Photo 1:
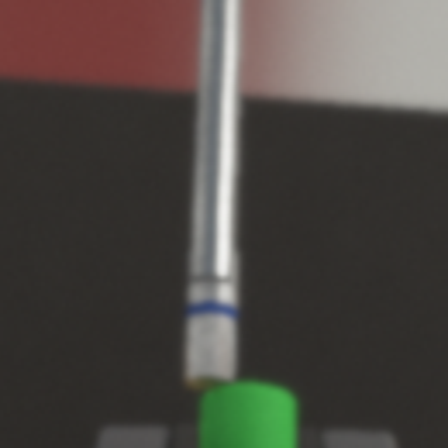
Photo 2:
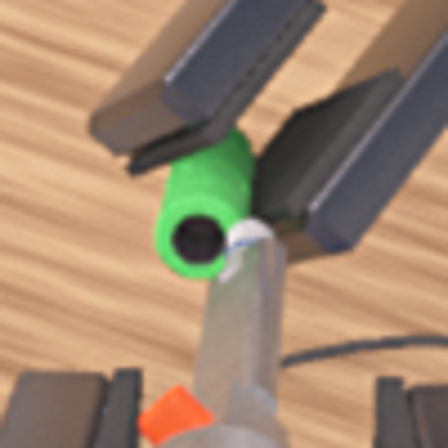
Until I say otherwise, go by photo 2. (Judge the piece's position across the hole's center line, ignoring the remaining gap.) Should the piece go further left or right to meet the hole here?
left
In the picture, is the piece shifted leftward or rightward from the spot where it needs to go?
It's shifted rightward.
